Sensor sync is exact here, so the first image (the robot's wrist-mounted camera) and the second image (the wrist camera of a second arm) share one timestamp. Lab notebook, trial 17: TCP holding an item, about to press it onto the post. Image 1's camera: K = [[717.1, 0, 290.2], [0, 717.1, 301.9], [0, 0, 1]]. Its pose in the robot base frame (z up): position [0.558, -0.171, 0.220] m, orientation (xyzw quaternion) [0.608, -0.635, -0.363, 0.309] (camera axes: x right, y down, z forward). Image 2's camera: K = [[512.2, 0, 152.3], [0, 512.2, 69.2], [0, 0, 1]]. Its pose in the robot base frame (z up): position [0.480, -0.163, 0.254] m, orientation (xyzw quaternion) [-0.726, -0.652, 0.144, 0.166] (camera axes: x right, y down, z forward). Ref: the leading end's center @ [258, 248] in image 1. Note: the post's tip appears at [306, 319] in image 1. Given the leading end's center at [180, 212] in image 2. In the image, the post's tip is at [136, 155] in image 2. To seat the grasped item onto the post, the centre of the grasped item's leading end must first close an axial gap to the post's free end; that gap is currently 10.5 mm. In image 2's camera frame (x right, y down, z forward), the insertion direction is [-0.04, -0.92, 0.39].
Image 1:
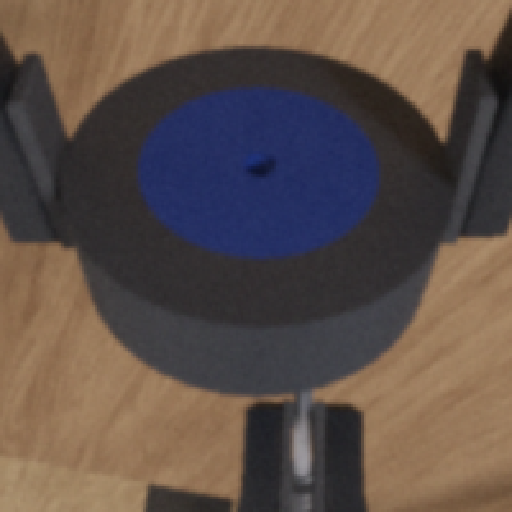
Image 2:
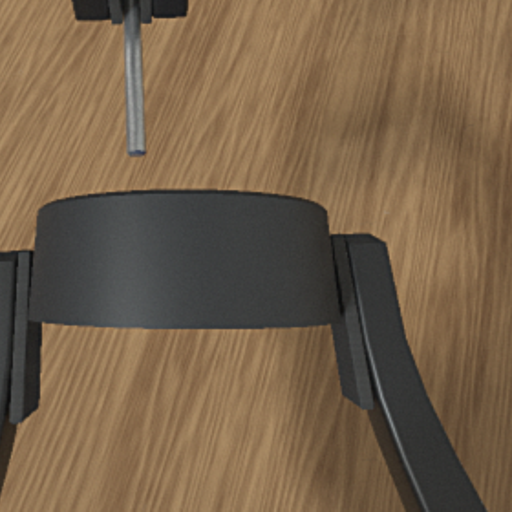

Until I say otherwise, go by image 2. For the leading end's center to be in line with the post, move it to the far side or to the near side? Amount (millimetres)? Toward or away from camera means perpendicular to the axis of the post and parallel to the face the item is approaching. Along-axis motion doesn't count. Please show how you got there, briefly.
Image 2: leading end at [180, 212], post at [136, 155]
Image 1: leading end at [258, 248], post at [306, 319]
Let g be the gap along the axis, d the offset away from image 2's camera, and s the offset to the right in image 2
s ≈ 8.3 mm
In image 2 it looks 11.8 mm out along the axis: 0.97 g + 0.23 d - 0.01 s = 11.8
In image 1 it looks 11.7 mm out along the axis: 0.56 g + 0.83 d - 0.01 s = 11.7
Solving: g = 10.6 mm, d = 7.1 mm
Answer: near side, 7.1 mm
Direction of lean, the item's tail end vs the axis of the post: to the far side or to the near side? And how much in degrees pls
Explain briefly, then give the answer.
If it were straight, the item would be seen about 83° from end-on
It's seen about 83° from end-on
Its tail end leans 83 - 83 = 0°
Answer: 0°
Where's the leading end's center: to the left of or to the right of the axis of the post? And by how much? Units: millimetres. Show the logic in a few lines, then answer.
Leading end at [180, 212], post at [136, 155]
Gap along the axis ≈ 10.5 mm
Pushed straight on, it lands at [177, 161]
Its miss has a component of 40.2 px right
Scale that way ≈ 4.85 px/mm
Offset = 40.2 / 4.85 = 8.3 mm
Answer: right, 8.3 mm
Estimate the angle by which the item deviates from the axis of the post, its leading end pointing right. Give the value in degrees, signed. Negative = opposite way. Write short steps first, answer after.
Leading end at [180, 212]
10 mm back along its center line: [181, 265]
If it were straight, that would be at [183, 265]
The difference has a component of 2.5 px left
At about 5.08 px/mm, that's 2.5 / 5.08 = 0.5 mm
Its tail end leans asin(0.5 / 10) = 3° that way, so its leading end points right
Answer: 3
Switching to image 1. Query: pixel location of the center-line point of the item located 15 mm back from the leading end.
[259, 185]
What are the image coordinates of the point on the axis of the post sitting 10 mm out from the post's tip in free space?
[307, 284]
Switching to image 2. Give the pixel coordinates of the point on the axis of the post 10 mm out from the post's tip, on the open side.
[138, 207]
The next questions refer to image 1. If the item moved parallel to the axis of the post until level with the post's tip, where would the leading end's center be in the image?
[260, 286]
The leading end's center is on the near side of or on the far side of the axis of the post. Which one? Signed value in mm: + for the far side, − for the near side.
7.4
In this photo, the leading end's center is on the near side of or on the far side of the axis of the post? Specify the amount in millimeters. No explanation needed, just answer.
far side, 7.4 mm
